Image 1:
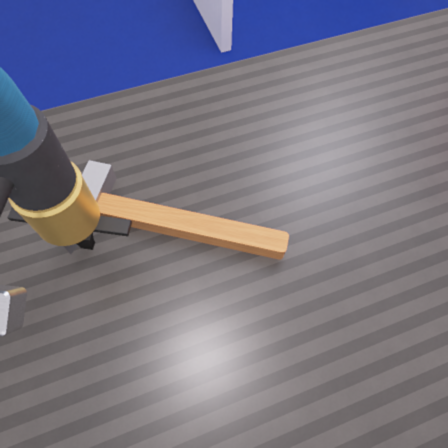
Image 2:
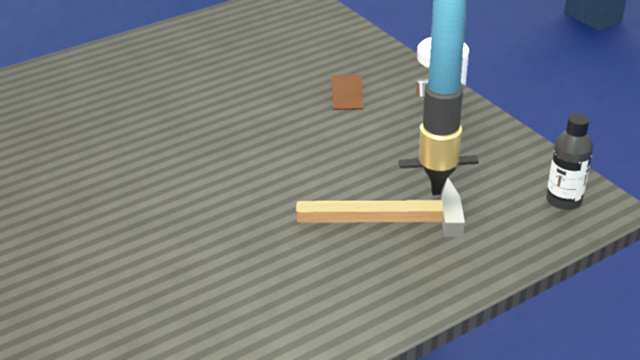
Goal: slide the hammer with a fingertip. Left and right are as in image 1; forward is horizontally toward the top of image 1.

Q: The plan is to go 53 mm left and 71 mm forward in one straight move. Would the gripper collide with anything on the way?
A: Yes
